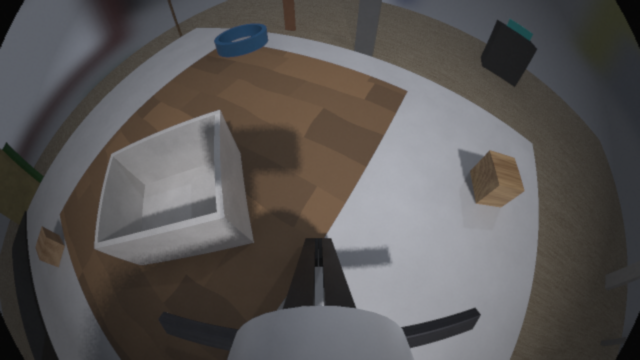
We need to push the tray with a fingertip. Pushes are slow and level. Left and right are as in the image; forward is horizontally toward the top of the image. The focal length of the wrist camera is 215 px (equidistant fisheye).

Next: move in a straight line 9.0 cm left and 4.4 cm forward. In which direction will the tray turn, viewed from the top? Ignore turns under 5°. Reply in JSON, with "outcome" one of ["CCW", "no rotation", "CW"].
{"outcome": "CCW"}
